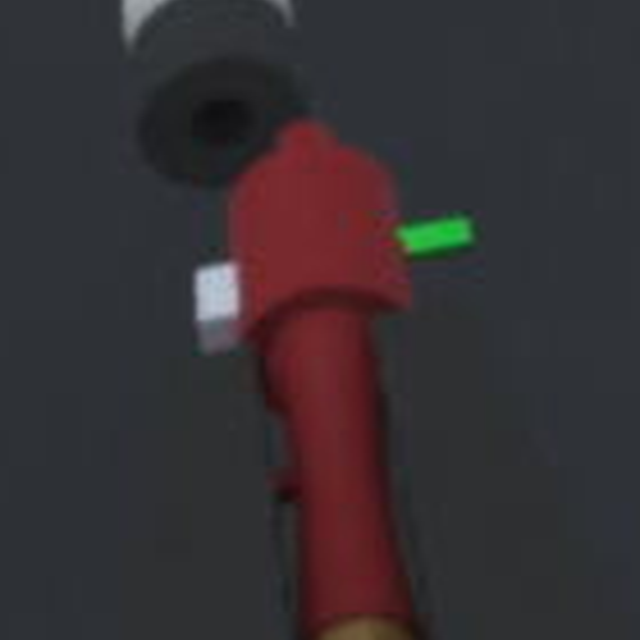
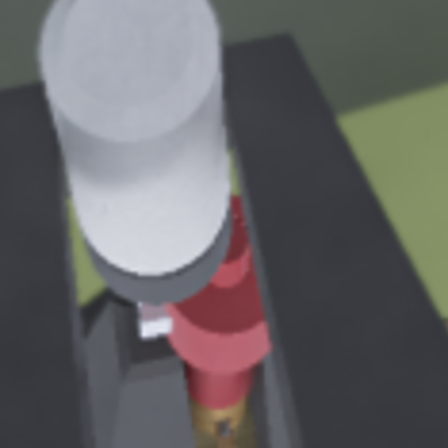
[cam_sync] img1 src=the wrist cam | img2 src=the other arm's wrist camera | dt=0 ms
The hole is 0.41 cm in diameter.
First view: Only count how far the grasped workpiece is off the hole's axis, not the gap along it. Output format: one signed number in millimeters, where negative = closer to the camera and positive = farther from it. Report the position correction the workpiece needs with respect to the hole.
1
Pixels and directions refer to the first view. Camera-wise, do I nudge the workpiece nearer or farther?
farther
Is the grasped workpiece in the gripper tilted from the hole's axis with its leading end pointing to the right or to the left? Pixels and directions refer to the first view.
Right
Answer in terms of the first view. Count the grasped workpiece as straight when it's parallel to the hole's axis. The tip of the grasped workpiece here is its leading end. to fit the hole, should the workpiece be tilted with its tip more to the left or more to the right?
left
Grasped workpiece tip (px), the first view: (304, 142)
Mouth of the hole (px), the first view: (221, 123)
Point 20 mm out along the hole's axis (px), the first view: (254, 369)
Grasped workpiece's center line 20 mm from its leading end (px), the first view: (332, 400)
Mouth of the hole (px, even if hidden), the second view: (157, 224)
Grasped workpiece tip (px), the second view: (226, 239)
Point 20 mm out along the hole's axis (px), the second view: (169, 300)
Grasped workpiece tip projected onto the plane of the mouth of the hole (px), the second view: (224, 222)
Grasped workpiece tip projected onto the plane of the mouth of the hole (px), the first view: (296, 97)
